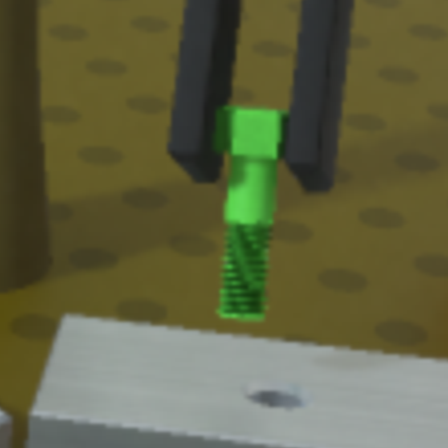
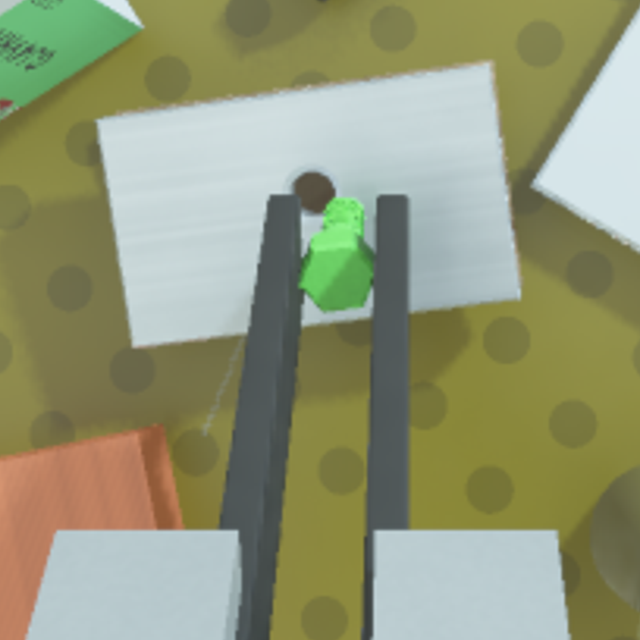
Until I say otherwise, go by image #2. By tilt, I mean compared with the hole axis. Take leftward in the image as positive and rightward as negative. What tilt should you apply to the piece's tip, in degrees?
-4°
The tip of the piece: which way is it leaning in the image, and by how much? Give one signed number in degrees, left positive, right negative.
4°
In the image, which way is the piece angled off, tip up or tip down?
Tip up
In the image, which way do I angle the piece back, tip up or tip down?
Tip down
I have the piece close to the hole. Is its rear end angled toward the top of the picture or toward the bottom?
Bottom
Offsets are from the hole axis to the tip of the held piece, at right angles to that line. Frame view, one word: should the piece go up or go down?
up
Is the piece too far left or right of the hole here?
right
